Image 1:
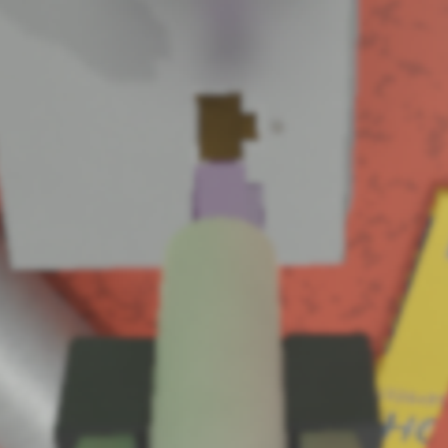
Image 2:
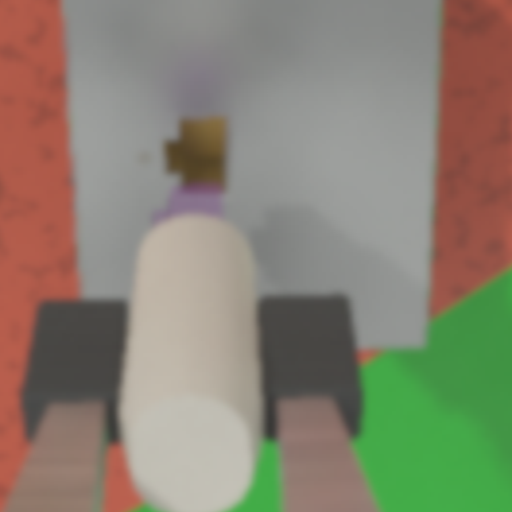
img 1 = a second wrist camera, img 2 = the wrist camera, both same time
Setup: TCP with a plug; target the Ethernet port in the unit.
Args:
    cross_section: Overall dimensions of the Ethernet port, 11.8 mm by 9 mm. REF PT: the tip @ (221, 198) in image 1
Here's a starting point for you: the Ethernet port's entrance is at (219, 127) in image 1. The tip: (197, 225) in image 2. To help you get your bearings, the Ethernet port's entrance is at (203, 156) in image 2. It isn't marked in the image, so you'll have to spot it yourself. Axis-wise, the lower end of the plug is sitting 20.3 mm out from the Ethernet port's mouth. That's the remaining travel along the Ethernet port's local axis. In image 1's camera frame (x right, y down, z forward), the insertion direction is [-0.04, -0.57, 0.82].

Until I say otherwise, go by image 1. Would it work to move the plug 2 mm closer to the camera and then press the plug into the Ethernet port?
Not yet. That move goes the wrong way. Move the plug 2 mm farther from the camera. Then slide it straight in.
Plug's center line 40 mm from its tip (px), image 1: (218, 415)
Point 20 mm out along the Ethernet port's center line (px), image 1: (218, 208)
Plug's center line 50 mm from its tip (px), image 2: (191, 437)
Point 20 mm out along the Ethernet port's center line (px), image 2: (201, 212)
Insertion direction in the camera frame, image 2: [-0.04, -0.35, 0.93]
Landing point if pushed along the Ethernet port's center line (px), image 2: (199, 167)
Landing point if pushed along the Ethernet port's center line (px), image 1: (222, 117)
